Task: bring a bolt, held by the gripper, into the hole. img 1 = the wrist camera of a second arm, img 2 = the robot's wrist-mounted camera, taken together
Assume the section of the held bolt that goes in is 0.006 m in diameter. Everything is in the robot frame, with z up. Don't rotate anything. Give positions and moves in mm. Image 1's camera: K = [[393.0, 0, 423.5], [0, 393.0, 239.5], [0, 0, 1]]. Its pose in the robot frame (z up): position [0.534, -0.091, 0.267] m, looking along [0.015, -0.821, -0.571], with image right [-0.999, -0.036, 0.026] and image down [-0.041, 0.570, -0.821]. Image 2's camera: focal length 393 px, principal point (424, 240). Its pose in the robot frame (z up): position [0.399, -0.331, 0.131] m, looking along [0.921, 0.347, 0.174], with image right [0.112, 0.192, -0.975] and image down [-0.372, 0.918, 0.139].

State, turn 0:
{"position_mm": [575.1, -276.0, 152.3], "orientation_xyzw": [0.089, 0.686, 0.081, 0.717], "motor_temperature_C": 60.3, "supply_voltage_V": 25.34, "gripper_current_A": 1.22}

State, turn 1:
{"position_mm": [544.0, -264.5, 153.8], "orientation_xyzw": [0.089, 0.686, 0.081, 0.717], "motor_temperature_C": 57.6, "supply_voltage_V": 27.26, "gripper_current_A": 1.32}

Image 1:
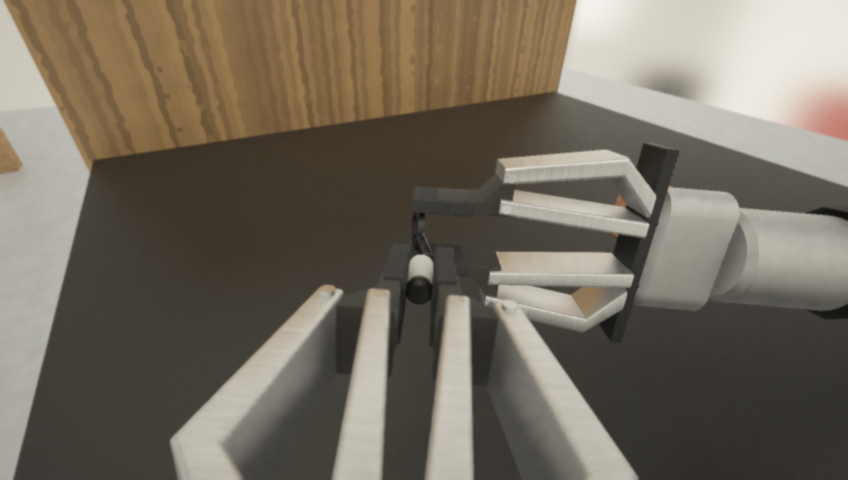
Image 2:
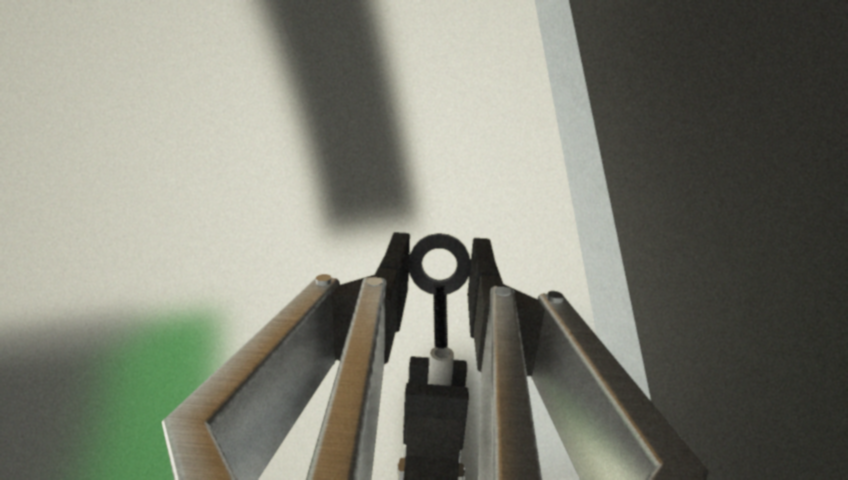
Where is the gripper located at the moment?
[544.0, -264.5, 153.8]
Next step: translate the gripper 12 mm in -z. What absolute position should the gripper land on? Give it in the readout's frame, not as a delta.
[544.0, -264.5, 141.8]
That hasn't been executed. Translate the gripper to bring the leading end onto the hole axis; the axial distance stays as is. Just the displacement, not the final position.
[2.5, 0.1, -0.6]
